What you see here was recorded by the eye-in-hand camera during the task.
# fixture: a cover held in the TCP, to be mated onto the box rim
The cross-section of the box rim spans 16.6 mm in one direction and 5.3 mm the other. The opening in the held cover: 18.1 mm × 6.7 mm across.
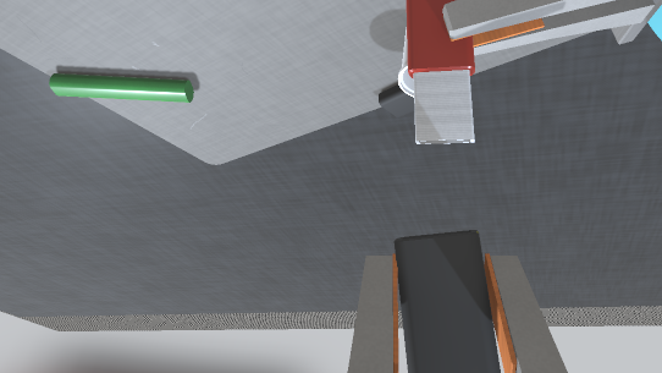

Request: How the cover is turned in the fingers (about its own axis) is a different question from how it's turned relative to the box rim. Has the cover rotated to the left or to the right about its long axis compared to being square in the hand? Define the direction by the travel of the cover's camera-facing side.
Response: left

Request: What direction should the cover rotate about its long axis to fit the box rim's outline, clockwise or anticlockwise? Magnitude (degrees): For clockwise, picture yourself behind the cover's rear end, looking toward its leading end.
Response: 0.7 degrees anticlockwise

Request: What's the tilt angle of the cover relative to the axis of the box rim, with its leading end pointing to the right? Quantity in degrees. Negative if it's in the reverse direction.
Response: -5.5

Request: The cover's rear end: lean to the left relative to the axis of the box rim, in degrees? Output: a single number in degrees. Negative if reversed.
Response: -5.5

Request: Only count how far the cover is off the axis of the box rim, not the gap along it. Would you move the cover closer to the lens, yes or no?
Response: No

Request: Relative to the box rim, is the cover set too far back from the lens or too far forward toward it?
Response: Too far forward toward the lens, 3.6 mm.

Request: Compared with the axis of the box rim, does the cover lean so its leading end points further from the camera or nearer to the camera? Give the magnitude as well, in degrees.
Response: 4.8 degrees nearer
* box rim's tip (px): (445, 141)
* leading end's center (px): (436, 234)
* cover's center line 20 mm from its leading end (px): (447, 320)
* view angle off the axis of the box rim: 79.5 degrees
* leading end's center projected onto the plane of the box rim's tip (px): (432, 139)
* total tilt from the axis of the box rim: 7.3 degrees
